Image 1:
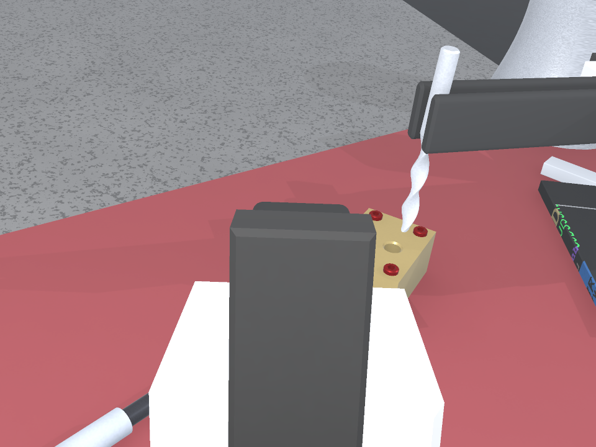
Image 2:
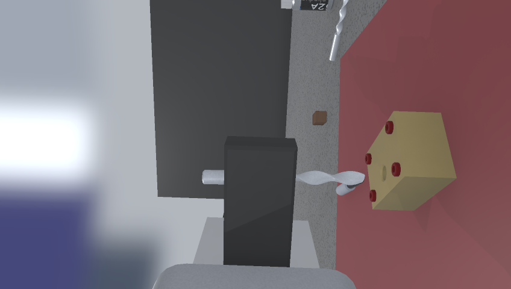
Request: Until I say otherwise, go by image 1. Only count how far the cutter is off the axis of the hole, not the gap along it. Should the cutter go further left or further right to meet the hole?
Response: left
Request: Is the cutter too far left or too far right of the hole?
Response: right
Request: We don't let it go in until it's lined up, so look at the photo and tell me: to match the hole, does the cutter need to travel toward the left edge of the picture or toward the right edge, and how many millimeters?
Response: Toward the left edge, 3.3 mm
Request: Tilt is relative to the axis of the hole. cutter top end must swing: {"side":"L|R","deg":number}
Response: {"side":"L","deg":2}
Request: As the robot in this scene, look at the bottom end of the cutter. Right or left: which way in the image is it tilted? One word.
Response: left
